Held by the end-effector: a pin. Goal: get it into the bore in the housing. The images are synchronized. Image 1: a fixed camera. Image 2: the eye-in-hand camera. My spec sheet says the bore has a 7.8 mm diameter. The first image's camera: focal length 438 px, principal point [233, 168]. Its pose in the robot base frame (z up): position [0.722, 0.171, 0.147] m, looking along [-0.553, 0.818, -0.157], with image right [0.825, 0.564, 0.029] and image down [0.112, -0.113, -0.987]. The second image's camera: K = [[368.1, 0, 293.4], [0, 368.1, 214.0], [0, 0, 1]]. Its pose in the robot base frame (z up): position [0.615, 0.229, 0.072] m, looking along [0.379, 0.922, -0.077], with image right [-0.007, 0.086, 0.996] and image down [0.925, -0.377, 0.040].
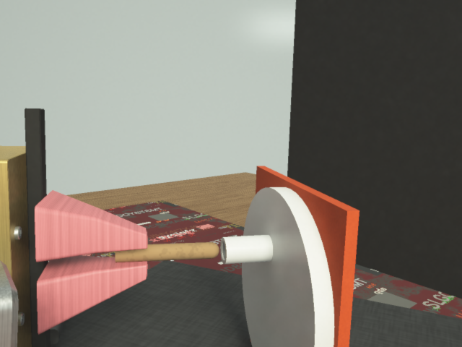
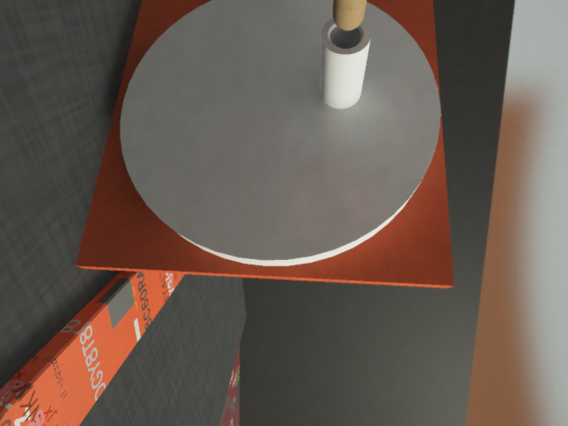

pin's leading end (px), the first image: [218, 250]
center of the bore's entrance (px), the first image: [223, 250]
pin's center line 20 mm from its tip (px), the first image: [176, 251]
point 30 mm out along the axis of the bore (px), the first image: [158, 254]
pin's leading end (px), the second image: [347, 26]
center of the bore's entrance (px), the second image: [345, 34]
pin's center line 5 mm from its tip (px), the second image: [349, 8]
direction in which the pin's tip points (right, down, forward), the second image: [0.05, 0.36, 0.93]
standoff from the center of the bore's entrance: 2 mm
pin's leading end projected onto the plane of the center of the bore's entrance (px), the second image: [346, 32]
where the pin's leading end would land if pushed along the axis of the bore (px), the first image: [223, 249]
